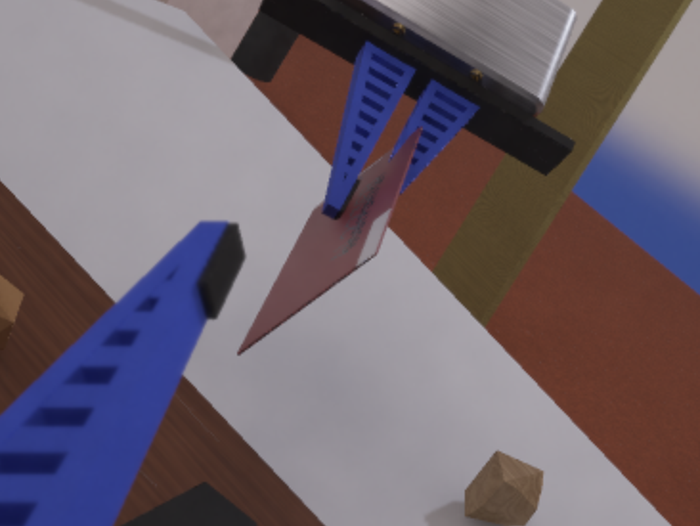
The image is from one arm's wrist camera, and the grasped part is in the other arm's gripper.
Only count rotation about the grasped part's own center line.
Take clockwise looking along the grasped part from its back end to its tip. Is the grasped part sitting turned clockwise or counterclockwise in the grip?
Counterclockwise

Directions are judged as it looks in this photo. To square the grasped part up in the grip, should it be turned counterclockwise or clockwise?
Counterclockwise

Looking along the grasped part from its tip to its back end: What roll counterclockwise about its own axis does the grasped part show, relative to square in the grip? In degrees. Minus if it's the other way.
-18
